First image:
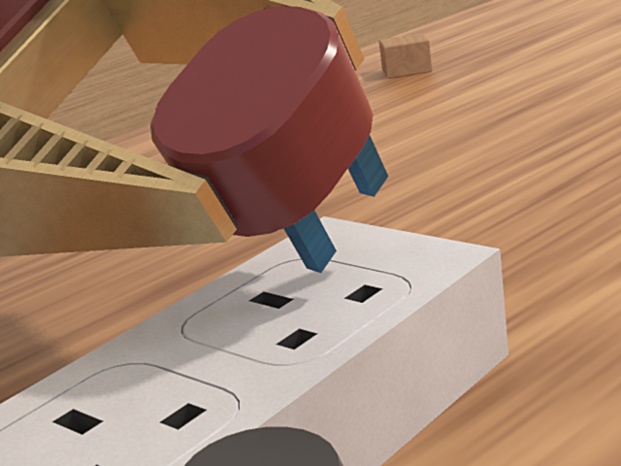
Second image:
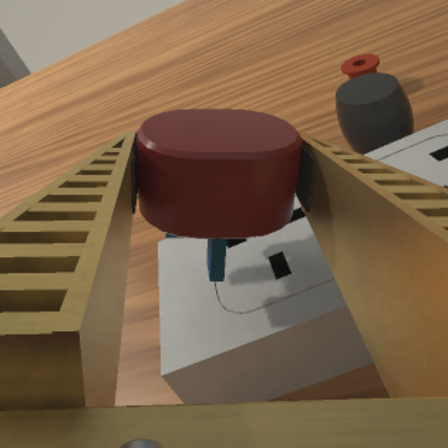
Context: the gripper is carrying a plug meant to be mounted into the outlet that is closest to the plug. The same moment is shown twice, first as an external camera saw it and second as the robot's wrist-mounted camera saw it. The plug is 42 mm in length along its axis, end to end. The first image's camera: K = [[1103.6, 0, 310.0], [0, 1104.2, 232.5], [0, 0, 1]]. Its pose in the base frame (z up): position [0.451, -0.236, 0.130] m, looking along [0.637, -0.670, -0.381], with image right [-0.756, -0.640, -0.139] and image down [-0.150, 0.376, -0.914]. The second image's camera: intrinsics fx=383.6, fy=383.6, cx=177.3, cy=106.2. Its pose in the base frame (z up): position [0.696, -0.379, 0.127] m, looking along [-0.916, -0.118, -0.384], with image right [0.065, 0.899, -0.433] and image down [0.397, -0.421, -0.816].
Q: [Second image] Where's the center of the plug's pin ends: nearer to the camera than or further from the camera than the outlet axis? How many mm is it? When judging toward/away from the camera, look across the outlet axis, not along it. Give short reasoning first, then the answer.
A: The second image: bottom at [211, 254], outlet at [272, 247]
The first image: bottom at [315, 213], outlet at [296, 306]
Let g be the gap along the axis, d the offset away from the second image's camera, and s the offset to the right in the second image
s ≈ -18.0 mm
In the second image it looks 5.4 mm out along the axis: 0.69 g + 0.72 d + 0.07 s = 5.4
In the first image it looks 19.7 mm out along the axis: 0.9 g - 0.26 d - 0.36 s = 19.7
Solving: g = 13.6 mm, d = -3.8 mm
So: 3.8 mm nearer
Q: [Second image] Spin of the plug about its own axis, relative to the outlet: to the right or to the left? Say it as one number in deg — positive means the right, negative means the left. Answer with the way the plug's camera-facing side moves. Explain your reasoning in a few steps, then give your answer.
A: Across its bottom, its midline runs from [165, 255] to [257, 254]
Matched to the outlet, that would run from [165, 255] to [257, 253]
So it's rolled about 1° to the left
So: -1
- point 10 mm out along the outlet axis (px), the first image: [290, 264]
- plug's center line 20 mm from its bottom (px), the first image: [282, 152]
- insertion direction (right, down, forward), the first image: [0.14, 0.91, 0.38]
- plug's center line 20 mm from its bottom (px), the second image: [214, 197]
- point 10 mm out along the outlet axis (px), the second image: [261, 226]
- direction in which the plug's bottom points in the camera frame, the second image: [-0.02, 0.95, 0.32]
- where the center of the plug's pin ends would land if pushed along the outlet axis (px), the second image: [228, 283]
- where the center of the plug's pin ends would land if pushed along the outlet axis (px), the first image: [323, 269]
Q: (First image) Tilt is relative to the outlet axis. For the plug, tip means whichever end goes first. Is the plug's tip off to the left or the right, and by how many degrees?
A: The right, 15°
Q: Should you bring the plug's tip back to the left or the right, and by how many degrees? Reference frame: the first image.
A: The left, 15°
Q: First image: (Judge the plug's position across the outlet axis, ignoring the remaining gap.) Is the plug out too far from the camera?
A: Yes
